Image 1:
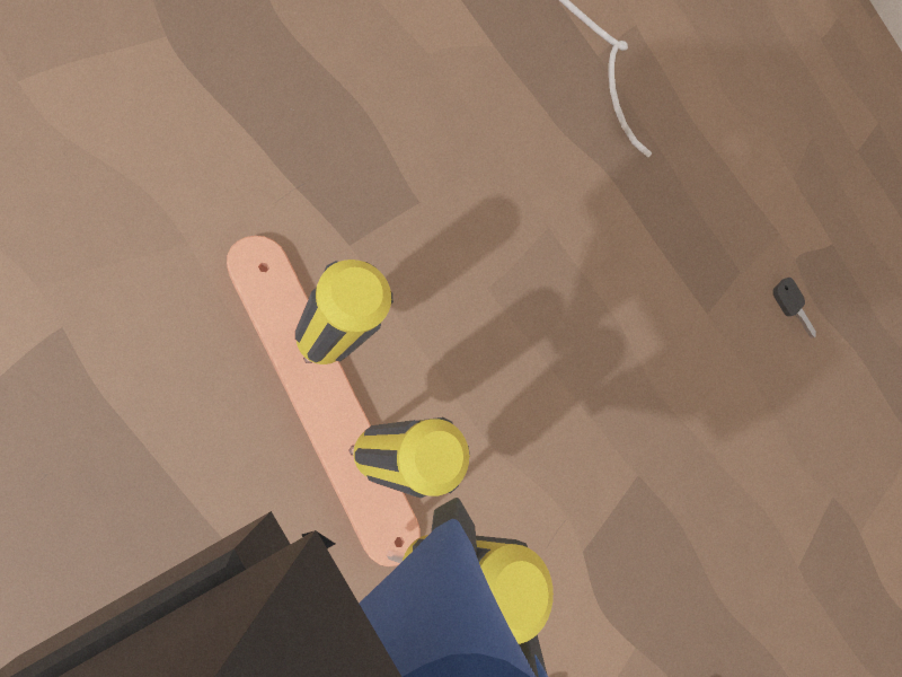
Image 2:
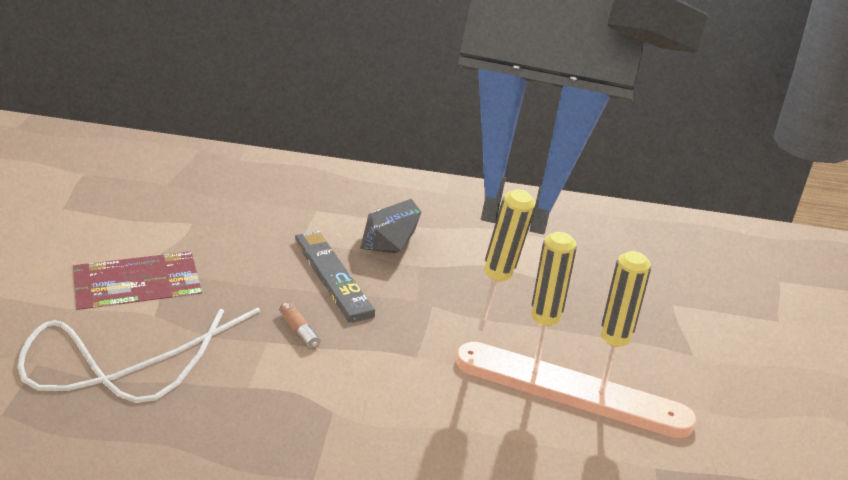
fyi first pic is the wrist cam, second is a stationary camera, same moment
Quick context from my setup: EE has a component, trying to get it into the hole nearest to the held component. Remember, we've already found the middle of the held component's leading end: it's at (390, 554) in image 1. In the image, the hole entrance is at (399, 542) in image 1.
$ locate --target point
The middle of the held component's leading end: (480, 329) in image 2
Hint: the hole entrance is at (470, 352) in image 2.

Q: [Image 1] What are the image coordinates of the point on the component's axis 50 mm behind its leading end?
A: (428, 566)
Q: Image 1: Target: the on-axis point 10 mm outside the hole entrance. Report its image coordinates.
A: (405, 546)
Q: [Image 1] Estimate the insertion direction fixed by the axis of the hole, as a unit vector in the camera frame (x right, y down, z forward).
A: [-0.39, 0.20, 0.90]
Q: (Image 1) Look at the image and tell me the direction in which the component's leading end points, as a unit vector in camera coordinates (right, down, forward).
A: [-0.36, 0.32, 0.87]
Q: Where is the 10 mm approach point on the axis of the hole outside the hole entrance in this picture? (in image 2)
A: (472, 341)
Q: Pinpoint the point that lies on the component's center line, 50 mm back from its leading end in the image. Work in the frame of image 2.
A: (497, 273)
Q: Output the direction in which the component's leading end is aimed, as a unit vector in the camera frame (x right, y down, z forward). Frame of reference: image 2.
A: [-0.18, 0.77, 0.61]
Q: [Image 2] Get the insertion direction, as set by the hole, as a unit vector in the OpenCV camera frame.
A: [-0.08, 0.83, 0.55]
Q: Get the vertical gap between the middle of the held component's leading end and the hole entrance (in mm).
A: 15.4 mm
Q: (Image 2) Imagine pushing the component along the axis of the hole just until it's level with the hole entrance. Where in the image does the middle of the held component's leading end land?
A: (477, 347)
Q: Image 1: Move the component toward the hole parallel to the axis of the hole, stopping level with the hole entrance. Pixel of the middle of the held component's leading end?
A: (381, 547)
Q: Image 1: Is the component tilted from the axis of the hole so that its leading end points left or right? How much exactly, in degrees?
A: Right, 1°
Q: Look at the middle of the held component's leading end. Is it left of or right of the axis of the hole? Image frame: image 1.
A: Left
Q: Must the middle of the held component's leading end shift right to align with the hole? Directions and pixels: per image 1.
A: Yes
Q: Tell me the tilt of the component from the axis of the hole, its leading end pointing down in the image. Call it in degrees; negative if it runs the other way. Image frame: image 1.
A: 7
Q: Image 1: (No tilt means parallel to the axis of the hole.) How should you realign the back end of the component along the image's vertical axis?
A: Tilt it down
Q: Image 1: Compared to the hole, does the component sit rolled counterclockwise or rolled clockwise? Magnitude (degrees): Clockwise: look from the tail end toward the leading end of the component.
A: Can't tell exactly from this view: probably between 15° clockwise and 16° counterclockwise. A closer look or another angle would help.
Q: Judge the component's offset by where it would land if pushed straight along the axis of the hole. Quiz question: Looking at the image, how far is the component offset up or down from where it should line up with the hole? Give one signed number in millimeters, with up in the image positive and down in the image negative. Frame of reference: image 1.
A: -1.5 mm
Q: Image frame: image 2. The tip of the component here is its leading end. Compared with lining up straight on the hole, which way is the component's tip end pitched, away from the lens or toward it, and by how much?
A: Away from the lens, 4°
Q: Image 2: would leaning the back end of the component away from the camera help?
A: yes
